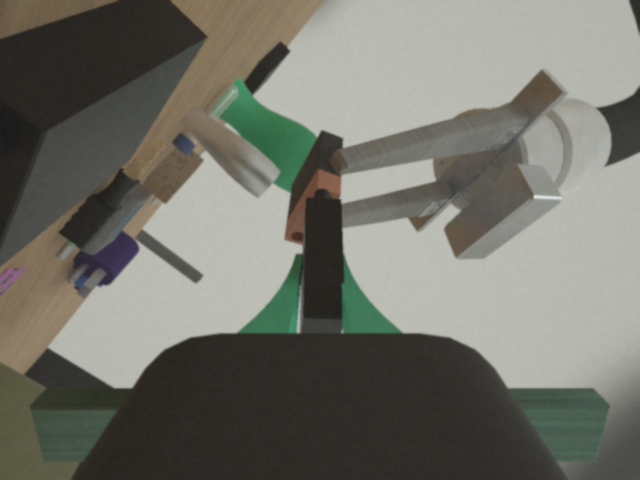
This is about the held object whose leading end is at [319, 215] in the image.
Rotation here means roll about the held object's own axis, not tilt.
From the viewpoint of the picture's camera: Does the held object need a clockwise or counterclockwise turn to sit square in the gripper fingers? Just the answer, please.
Counterclockwise
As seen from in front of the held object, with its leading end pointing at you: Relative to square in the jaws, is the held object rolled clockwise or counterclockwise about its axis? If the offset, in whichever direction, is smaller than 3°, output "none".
Counterclockwise
